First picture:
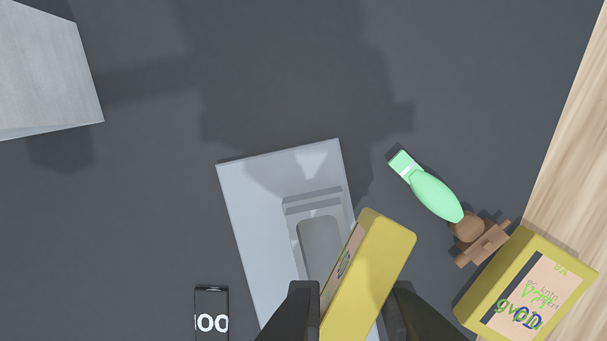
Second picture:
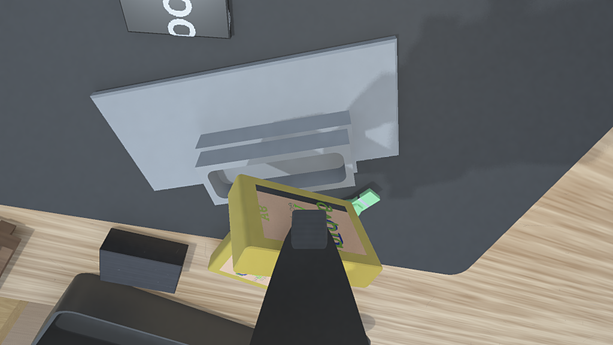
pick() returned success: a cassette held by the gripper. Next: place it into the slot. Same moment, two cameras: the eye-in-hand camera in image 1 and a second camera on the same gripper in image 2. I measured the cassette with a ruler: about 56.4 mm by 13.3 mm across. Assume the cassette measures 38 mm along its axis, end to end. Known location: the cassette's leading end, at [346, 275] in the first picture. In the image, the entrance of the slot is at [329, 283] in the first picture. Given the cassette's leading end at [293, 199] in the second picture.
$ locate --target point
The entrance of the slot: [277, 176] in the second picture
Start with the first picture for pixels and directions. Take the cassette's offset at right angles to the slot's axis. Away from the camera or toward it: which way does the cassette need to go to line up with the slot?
away
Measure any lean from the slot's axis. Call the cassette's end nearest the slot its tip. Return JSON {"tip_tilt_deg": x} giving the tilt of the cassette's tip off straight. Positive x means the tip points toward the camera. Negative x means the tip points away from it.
{"tip_tilt_deg": -13}
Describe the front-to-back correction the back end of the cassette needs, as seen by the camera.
Leaning away from the camera
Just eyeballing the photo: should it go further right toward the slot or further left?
It should go further left.
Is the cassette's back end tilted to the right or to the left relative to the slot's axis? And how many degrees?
Left, 1 degree
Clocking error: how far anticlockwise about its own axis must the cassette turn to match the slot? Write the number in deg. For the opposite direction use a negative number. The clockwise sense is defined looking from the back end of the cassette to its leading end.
39
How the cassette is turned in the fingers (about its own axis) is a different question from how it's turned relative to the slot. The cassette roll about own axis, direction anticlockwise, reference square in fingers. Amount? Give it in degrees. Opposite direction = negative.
-28
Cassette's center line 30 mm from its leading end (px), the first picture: [352, 302]
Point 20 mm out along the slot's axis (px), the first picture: [332, 311]
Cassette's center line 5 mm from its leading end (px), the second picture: [296, 207]
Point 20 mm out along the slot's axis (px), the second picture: [273, 210]
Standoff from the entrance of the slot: 7.5 mm
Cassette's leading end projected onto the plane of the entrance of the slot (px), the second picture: [294, 187]
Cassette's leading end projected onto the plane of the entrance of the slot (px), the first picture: [345, 266]
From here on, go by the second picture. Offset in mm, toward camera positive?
-5.9 mm
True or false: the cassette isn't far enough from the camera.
False
